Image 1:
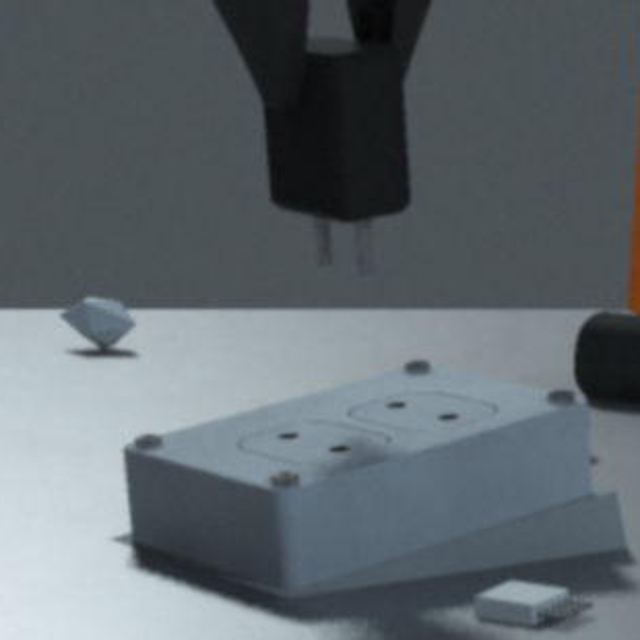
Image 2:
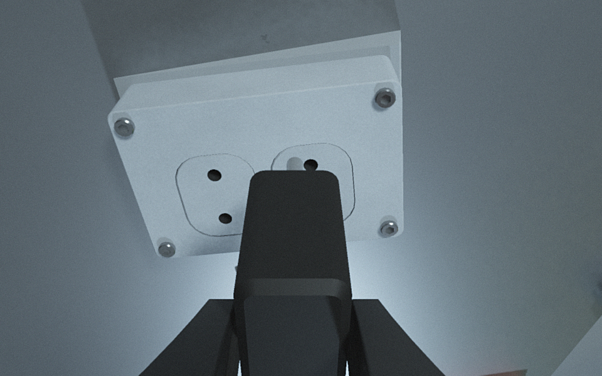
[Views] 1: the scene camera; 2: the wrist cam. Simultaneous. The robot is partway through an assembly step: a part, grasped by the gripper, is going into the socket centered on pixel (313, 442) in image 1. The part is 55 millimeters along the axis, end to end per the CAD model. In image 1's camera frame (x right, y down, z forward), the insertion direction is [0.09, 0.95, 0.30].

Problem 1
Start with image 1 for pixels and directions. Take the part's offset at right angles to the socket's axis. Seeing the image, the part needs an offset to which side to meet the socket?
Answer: The left
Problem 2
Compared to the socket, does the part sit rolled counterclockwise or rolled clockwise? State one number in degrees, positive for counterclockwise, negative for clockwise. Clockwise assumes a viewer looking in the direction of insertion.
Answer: -7
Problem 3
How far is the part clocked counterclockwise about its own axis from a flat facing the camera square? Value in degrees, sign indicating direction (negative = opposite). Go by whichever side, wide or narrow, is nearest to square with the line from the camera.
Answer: 32
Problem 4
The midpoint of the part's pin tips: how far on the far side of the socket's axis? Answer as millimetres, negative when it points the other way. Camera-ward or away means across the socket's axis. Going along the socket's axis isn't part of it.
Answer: 35.1
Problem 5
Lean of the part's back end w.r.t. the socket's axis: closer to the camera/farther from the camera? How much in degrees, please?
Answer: 0°
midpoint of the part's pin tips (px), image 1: (345, 271)
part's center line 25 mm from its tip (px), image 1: (337, 169)
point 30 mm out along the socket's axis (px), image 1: (303, 317)
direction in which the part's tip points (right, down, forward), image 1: [0.09, 0.95, 0.30]
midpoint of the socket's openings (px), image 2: (220, 197)
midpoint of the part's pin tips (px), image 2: (295, 192)
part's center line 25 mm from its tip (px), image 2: (294, 251)
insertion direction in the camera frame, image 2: [0.00, -0.55, 0.83]
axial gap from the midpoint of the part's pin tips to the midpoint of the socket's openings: 32.6 mm
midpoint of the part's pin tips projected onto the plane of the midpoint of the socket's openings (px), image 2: (295, 136)
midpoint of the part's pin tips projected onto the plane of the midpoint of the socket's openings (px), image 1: (354, 401)
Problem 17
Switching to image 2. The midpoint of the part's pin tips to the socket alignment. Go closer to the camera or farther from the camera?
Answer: farther
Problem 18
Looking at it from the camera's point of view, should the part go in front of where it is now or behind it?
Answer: behind
